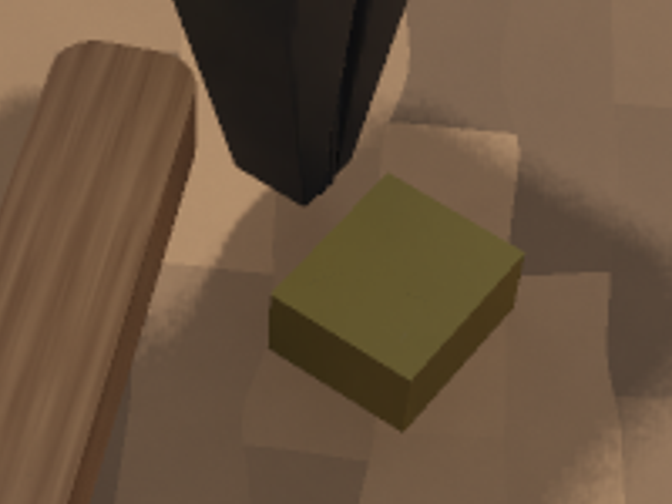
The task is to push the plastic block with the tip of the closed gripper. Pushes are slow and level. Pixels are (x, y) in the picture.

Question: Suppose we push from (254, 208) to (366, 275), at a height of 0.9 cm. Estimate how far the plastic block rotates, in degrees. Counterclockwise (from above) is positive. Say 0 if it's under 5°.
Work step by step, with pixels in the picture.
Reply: In the picture, it goes mostly right.
The center of mass is at (395, 301). Projected to the push's height, it's at (396, 295).
The push's line passes through the center of mass.
Pushing right, through the center of mass, slides it with almost no turn.
Answer: 0
